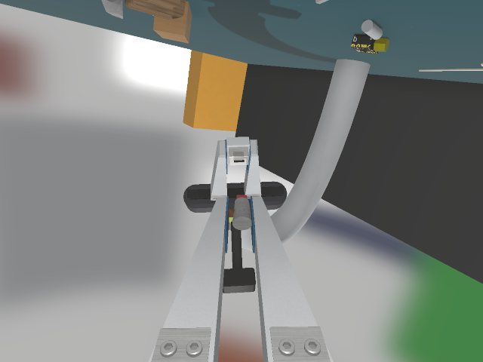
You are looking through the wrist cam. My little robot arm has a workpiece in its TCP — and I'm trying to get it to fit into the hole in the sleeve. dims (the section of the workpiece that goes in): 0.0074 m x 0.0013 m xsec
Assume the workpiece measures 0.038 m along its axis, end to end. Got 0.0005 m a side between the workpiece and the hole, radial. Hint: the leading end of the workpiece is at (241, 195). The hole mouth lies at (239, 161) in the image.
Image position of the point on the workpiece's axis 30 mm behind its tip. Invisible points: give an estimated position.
(242, 216)
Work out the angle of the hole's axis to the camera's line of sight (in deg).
42.6 deg
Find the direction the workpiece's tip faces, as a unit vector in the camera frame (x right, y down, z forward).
[-0.01, -0.39, 0.92]
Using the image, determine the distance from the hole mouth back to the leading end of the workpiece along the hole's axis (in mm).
35 mm
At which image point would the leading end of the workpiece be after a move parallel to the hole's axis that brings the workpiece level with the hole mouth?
(239, 162)
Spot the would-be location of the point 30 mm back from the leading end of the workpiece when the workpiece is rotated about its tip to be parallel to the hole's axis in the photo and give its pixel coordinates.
(244, 230)
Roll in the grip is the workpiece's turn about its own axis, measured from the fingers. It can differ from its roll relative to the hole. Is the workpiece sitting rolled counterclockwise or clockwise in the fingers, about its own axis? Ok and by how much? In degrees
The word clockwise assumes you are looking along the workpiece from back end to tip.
Hard to tell from this view: somewhere between 12.0 deg clockwise and 22.0 deg counterclockwise. A closer look or another angle would help.
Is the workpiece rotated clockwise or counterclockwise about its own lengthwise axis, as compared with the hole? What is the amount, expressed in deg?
Hard to tell from this view: somewhere between 20.0 deg clockwise and 14.0 deg counterclockwise. A closer look or another angle would help.
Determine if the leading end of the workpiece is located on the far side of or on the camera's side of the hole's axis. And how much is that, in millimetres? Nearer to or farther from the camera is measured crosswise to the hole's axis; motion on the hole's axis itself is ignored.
Far side, 2 mm
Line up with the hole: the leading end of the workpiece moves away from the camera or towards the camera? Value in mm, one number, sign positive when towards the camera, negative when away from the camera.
+2
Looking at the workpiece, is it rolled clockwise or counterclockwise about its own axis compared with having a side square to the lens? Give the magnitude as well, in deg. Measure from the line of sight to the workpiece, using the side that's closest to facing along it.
Can't tell exactly from this view: probably between 25.0 deg clockwise and 9.0 deg counterclockwise. I'd look again from closer, or from another side.
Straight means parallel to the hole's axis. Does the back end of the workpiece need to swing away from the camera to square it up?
Yes
